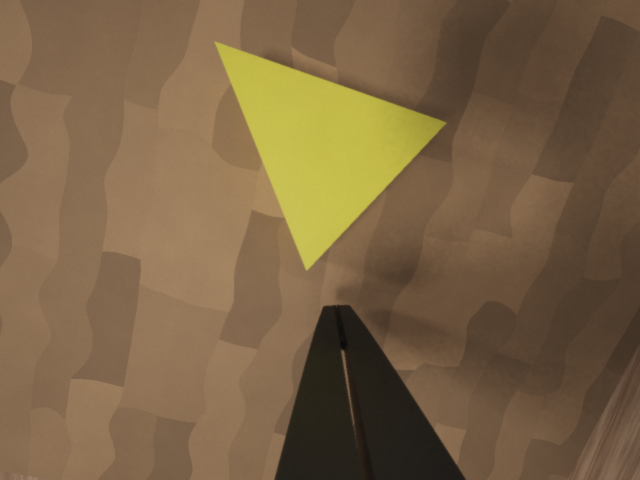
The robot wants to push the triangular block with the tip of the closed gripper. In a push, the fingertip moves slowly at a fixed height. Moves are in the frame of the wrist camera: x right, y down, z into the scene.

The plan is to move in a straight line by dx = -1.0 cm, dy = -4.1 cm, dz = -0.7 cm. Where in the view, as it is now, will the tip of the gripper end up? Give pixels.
(312, 211)

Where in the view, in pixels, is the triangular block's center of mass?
(323, 157)

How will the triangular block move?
It slides, and turns clockwise by about 20° (seen from above).
